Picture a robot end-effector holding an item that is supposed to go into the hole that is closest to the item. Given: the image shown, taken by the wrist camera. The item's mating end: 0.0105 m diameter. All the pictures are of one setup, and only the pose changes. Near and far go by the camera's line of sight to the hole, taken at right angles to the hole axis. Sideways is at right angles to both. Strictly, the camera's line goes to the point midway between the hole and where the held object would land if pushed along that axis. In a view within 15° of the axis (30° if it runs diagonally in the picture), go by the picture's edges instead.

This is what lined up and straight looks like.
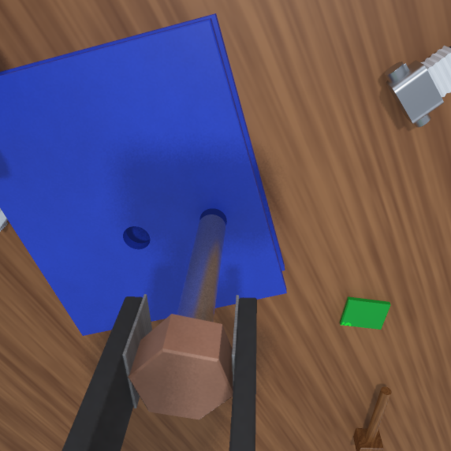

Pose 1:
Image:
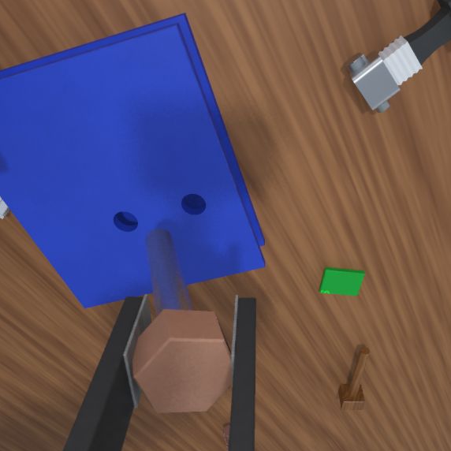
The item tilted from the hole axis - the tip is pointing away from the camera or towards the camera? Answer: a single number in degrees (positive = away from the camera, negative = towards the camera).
15

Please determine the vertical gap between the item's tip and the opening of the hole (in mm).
28.5 mm

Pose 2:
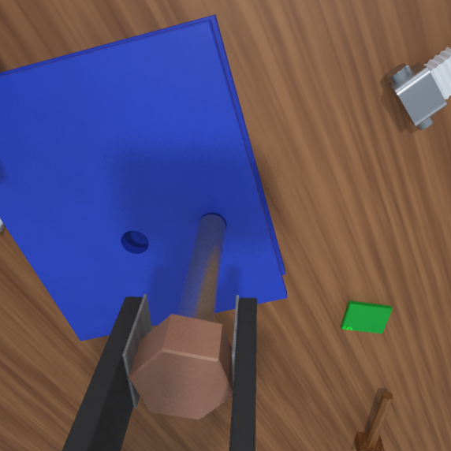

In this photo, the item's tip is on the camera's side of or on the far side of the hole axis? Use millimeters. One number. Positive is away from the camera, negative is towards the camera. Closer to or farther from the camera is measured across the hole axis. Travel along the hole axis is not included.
0.0

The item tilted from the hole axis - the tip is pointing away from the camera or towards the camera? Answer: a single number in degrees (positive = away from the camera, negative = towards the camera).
0

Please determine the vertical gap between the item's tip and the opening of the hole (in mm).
1.6 mm

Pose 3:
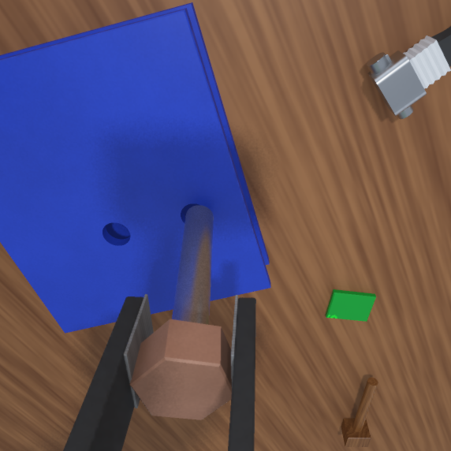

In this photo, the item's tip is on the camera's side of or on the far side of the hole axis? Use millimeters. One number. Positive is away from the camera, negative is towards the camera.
-2.1

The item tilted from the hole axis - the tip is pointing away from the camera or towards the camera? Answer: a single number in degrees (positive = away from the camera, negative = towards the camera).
-2

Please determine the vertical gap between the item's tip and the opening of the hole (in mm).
4.0 mm

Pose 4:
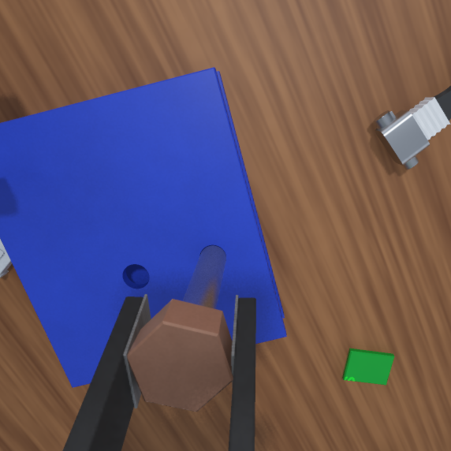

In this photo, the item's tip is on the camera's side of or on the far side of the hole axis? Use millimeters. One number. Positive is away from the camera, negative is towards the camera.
0.0

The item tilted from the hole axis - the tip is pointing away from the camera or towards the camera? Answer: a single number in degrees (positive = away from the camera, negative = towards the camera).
0

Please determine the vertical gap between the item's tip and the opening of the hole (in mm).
0.5 mm

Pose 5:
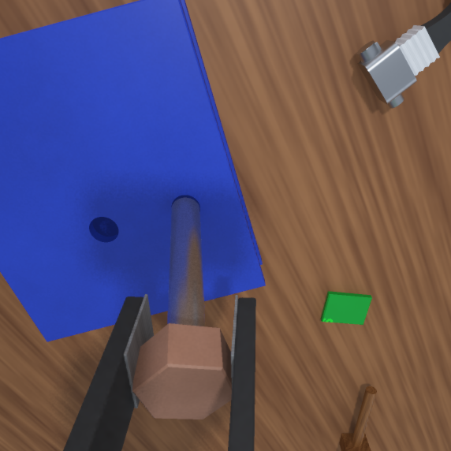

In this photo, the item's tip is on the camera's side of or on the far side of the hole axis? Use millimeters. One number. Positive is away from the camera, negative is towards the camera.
0.0

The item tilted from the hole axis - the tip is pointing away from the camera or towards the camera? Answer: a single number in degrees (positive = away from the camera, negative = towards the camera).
-10

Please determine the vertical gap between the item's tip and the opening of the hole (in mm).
1.2 mm

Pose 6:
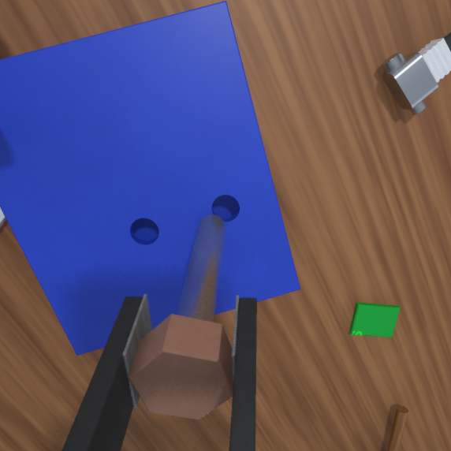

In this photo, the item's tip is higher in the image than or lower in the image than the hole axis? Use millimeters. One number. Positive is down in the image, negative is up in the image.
6.6

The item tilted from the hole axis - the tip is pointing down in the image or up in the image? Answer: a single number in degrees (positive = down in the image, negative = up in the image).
-12

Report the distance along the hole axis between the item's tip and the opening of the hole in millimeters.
Hard to tell from nearly end-on: probably 0 to 13 mm. A look from the side would settle it.

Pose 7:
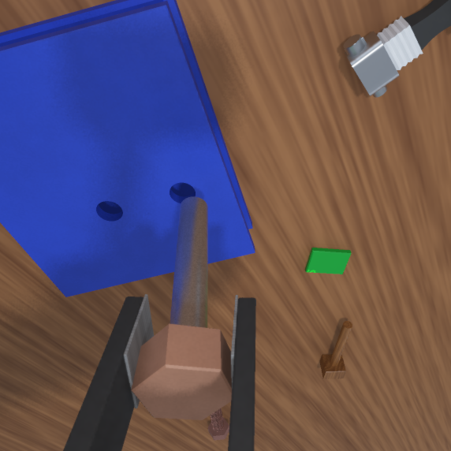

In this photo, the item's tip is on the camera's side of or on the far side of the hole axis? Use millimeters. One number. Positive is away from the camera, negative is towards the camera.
-8.3

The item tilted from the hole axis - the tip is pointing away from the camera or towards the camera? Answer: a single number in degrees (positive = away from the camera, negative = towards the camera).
4

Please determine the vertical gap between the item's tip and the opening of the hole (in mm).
20.5 mm
